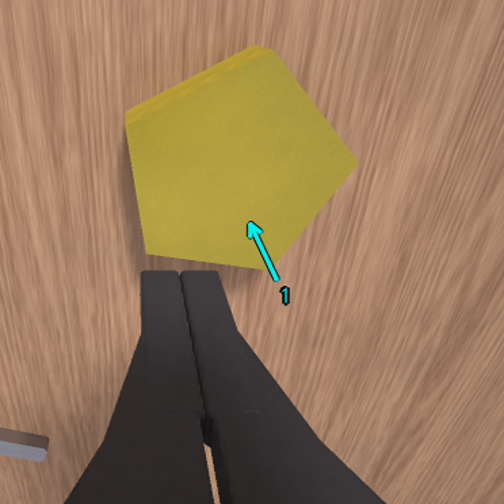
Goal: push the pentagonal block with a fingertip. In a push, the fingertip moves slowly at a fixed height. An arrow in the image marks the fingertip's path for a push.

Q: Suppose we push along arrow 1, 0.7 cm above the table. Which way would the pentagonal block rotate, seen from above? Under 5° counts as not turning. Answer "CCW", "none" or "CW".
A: none
